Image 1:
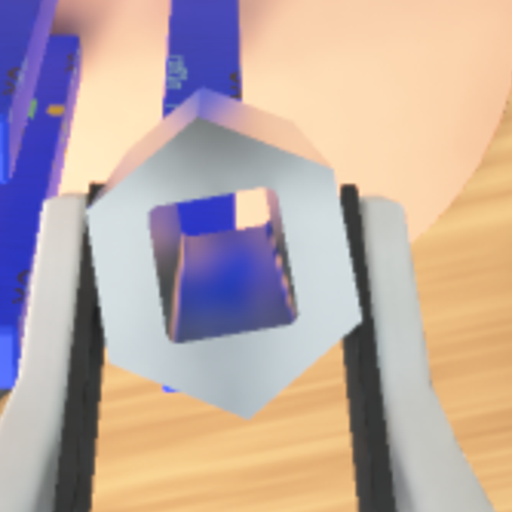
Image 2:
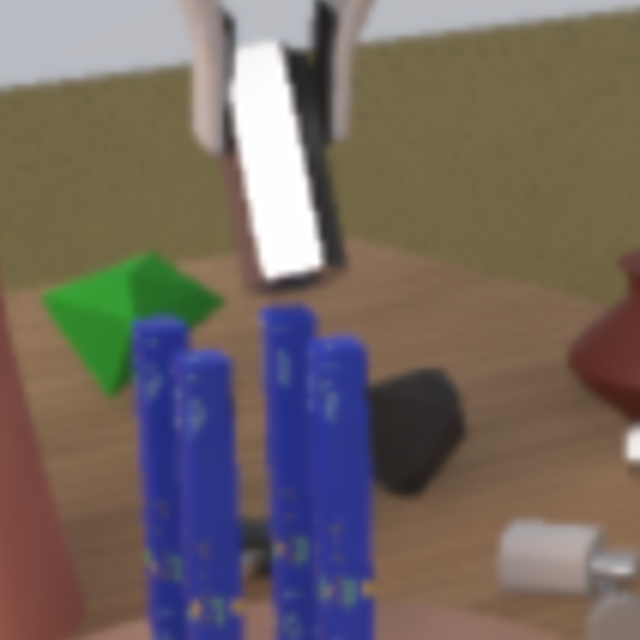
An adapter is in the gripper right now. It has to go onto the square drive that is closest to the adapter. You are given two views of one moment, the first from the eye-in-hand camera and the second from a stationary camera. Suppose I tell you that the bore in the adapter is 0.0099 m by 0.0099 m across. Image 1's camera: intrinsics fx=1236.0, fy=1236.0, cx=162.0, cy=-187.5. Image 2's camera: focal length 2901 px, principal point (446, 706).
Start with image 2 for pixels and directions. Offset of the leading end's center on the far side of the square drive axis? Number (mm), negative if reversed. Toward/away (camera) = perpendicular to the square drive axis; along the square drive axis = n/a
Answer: 0.5
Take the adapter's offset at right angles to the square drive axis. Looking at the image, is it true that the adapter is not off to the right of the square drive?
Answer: No
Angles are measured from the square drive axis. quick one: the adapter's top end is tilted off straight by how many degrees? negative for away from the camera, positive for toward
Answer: -27.0°
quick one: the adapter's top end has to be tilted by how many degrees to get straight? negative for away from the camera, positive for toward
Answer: +27.0°
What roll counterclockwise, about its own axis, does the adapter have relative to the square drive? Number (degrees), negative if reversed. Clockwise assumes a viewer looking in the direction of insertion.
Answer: 10.5
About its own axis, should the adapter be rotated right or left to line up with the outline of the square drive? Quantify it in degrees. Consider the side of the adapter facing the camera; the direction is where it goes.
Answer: 10.5 degrees left
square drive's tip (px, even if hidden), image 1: (202, 156)
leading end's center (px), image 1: (218, 185)
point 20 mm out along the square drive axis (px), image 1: (200, 271)
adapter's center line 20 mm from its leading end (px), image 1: (220, 211)
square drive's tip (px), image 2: (288, 308)
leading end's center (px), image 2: (296, 282)
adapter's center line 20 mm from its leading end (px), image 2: (278, 188)
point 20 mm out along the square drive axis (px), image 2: (284, 211)
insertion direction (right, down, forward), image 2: [0.02, 0.93, 0.36]
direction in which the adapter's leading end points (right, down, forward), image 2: [0.19, 0.98, -0.10]
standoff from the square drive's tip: 5.4 mm
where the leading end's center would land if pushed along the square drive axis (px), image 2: (297, 308)
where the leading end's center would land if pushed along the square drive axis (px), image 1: (218, 157)
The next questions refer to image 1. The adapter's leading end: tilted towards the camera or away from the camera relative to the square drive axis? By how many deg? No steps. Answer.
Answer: 28.2 degrees away
